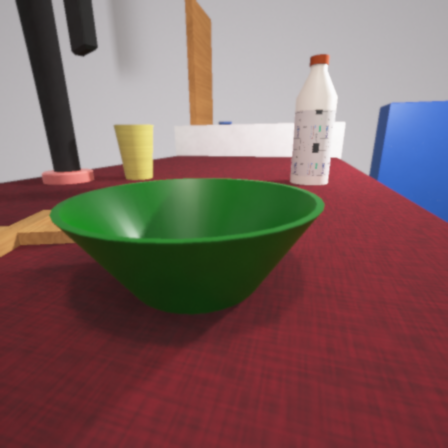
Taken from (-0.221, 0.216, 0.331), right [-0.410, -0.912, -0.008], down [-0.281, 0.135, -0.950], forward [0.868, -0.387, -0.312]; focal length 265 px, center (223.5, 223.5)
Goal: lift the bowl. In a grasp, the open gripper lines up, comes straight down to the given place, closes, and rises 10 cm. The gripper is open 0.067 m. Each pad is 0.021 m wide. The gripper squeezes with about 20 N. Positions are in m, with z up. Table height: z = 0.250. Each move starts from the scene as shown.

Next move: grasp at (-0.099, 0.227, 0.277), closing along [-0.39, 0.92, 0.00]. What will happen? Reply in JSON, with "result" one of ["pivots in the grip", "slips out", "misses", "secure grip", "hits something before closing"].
{"result": "pivots in the grip"}

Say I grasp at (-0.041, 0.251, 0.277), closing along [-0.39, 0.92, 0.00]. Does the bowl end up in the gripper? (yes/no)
no
